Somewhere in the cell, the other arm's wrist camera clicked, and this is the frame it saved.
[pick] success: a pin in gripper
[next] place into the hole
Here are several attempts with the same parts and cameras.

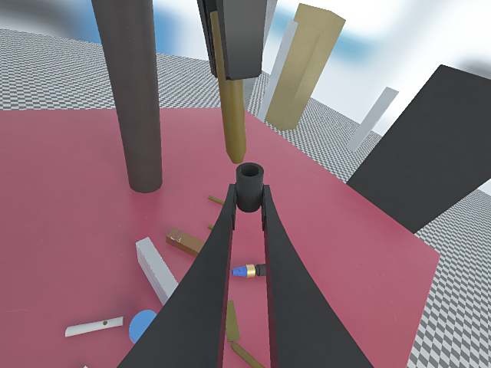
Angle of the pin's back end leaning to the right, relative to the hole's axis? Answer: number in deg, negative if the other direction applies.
-4
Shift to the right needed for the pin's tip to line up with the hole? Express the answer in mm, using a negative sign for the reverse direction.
+6.1
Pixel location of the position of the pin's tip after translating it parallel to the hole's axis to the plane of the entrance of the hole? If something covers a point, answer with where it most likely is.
[237, 172]
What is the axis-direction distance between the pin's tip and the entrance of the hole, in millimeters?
6.7 mm

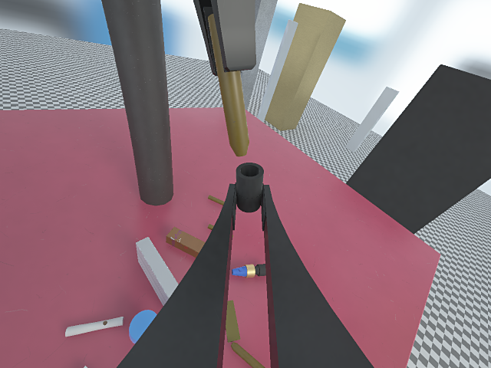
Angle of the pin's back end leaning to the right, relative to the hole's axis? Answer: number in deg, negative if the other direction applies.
-9
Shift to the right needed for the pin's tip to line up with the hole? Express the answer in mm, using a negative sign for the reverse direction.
+4.3
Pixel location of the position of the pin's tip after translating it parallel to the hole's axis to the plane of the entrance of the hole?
[241, 167]
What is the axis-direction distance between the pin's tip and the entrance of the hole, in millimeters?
7.6 mm

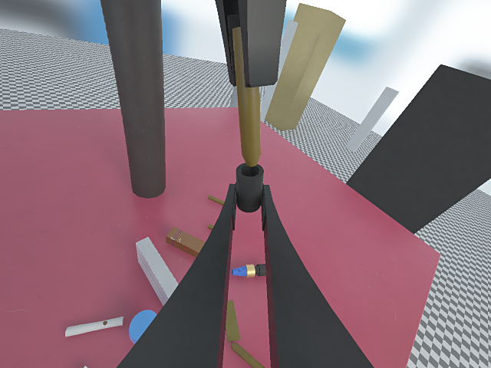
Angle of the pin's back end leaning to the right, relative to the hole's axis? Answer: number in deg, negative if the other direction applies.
-5
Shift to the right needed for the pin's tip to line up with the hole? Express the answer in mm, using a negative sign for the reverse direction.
-0.8
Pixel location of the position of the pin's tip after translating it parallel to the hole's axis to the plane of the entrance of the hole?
[251, 169]
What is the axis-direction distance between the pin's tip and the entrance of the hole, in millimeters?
3.0 mm

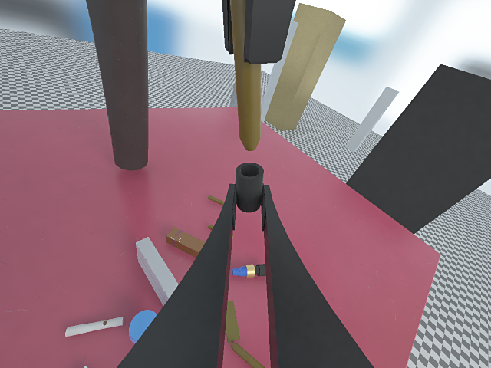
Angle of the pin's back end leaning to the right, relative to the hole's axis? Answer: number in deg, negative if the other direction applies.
-3
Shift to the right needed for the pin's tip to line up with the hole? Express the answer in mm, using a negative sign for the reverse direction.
+0.1
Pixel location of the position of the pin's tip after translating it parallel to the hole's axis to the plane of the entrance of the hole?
[249, 170]
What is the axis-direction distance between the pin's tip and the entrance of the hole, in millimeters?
12.8 mm

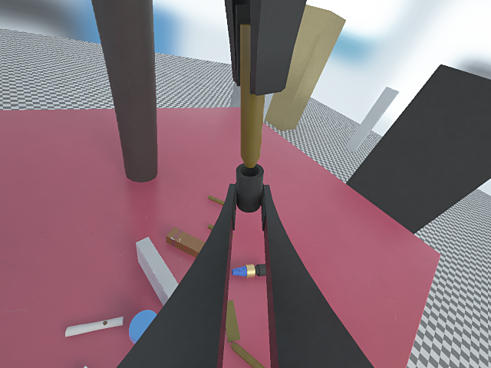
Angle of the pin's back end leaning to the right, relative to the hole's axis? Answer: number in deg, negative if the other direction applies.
0
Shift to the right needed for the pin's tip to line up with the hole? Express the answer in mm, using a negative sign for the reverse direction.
0.0
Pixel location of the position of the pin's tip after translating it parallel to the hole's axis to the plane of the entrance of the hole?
[249, 170]
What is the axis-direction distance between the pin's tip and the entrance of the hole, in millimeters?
3.5 mm

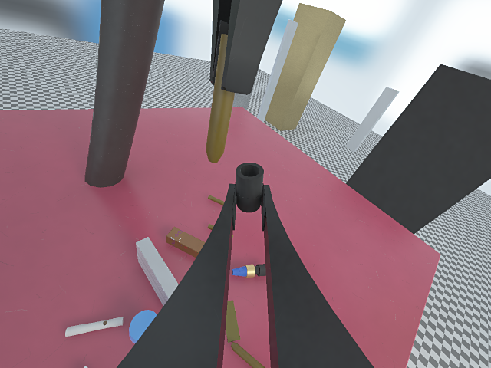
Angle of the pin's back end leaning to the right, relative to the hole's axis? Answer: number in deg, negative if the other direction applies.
+13
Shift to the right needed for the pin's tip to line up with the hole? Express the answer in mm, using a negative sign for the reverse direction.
+18.3
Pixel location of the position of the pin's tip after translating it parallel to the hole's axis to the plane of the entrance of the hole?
[213, 162]
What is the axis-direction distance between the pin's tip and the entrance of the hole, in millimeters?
0.9 mm

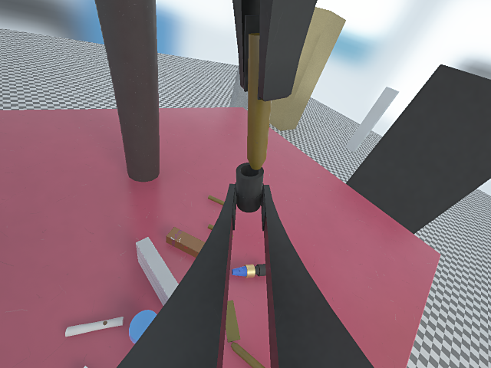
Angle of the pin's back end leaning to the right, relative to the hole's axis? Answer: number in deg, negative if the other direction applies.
0
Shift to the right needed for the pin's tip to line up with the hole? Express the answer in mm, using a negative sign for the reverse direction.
-3.0
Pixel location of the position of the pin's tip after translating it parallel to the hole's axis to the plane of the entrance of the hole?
[255, 168]
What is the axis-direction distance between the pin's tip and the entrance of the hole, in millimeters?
1.1 mm

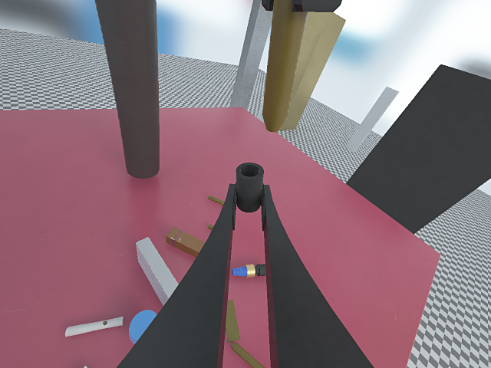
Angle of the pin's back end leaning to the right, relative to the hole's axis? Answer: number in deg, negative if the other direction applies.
+2
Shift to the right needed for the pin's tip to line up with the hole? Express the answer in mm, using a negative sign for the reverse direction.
-8.5
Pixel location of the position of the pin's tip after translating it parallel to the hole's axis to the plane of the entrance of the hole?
[267, 178]
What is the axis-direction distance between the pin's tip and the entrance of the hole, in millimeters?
25.3 mm
